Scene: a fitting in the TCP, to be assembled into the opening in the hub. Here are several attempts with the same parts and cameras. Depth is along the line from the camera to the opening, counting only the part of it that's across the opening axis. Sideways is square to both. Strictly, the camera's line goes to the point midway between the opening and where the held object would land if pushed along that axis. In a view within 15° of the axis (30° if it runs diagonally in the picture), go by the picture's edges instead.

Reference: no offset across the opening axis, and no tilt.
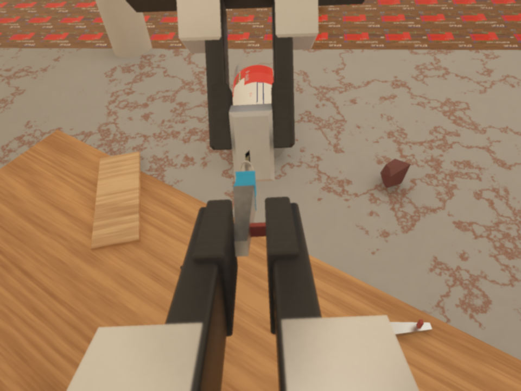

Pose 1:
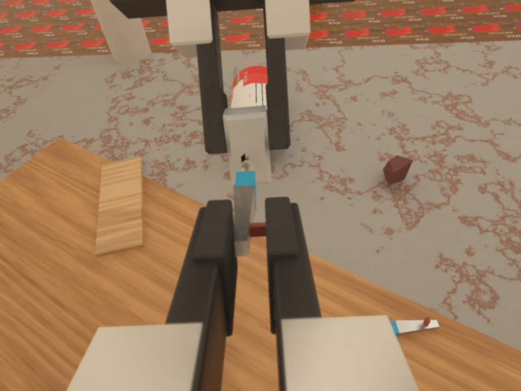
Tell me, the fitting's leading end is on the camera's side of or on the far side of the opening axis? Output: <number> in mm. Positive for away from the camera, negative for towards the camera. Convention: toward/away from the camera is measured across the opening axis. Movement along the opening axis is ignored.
-1.0

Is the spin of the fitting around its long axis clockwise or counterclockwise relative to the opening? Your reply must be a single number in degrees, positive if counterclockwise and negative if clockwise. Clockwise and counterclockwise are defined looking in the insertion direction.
-2

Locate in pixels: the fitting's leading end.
x=247, y=162

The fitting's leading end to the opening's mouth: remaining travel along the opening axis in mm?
3.4 mm

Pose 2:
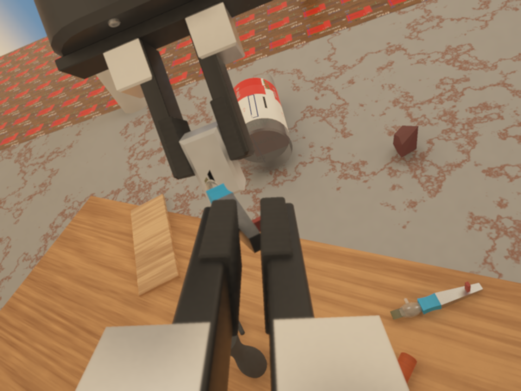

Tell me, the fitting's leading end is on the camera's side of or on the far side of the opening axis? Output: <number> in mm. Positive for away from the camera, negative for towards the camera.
-1.3

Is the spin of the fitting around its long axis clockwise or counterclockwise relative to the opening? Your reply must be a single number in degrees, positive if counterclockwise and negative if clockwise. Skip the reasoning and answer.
-3

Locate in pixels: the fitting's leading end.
x=207, y=184

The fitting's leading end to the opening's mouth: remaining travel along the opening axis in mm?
11.7 mm

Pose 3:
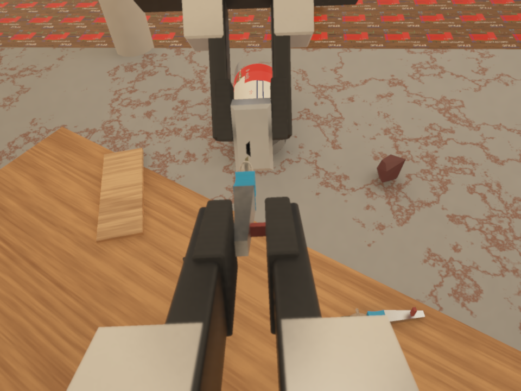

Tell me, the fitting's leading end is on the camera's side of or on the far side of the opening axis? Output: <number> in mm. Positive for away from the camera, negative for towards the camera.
0.2

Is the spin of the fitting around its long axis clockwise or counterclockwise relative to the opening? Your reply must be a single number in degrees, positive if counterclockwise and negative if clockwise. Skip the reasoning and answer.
0

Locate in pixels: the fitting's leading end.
x=247, y=163

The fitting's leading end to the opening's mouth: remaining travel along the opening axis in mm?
19.0 mm

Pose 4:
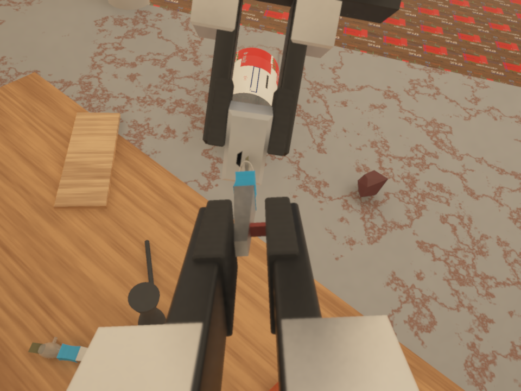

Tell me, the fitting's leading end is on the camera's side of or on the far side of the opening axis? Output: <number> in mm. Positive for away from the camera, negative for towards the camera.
0.7

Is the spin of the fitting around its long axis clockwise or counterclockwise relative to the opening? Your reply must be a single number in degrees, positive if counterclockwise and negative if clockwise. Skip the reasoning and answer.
12

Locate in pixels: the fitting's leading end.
x=247, y=162

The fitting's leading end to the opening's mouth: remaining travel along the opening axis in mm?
1.4 mm

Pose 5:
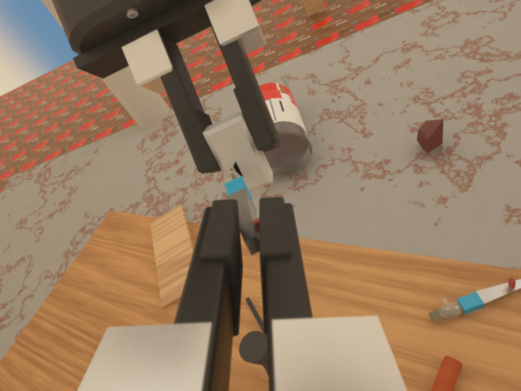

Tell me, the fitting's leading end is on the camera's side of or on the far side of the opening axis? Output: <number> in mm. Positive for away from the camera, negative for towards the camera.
1.9

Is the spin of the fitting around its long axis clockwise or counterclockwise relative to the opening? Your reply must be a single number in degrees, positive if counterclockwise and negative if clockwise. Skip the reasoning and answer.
-1

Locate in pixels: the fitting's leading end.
x=233, y=174

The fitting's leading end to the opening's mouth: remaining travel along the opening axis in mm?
1.4 mm

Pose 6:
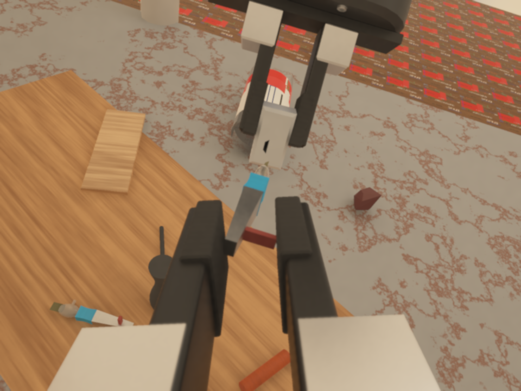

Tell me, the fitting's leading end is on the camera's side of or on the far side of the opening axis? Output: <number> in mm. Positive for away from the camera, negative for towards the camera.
-5.0

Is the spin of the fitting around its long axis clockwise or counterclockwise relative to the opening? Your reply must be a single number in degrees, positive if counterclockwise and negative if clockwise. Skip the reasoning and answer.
0

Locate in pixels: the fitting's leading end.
x=265, y=167

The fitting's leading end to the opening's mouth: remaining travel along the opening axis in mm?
46.4 mm

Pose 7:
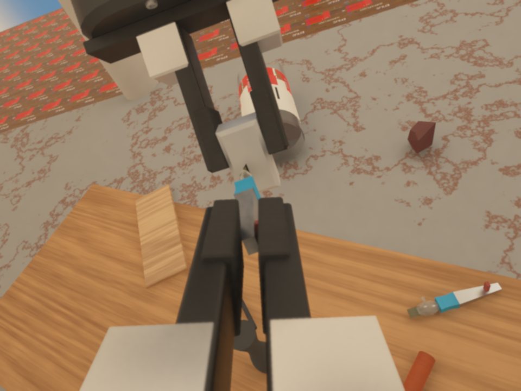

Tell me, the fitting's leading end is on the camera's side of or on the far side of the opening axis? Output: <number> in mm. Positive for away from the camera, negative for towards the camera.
0.0

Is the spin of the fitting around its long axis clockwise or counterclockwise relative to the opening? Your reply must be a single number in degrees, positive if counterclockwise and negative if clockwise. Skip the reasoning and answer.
0

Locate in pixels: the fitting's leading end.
x=246, y=173

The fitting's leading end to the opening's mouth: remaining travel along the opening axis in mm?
1.6 mm
